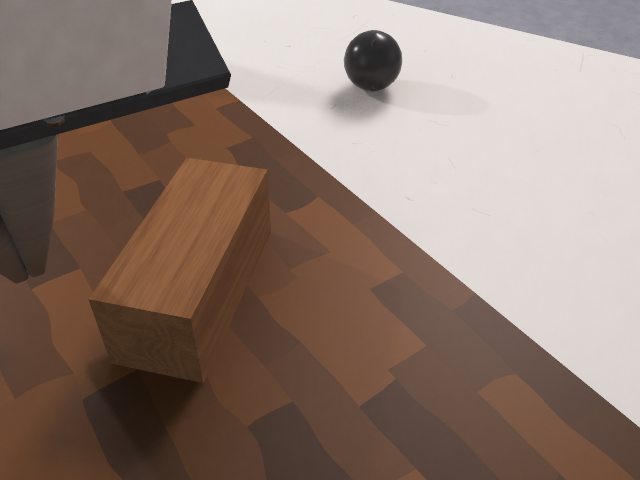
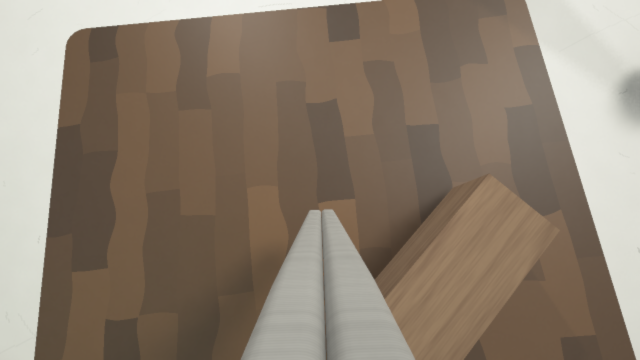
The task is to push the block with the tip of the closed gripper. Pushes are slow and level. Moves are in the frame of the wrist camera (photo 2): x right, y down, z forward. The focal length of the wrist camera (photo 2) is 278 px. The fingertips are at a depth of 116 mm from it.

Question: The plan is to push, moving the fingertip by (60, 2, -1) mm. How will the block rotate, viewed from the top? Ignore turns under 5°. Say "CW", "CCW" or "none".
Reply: CW

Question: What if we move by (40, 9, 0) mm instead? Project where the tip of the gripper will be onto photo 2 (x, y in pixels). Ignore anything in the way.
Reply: (418, 243)

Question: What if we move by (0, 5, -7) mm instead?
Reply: (321, 235)

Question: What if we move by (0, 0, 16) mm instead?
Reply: (321, 216)
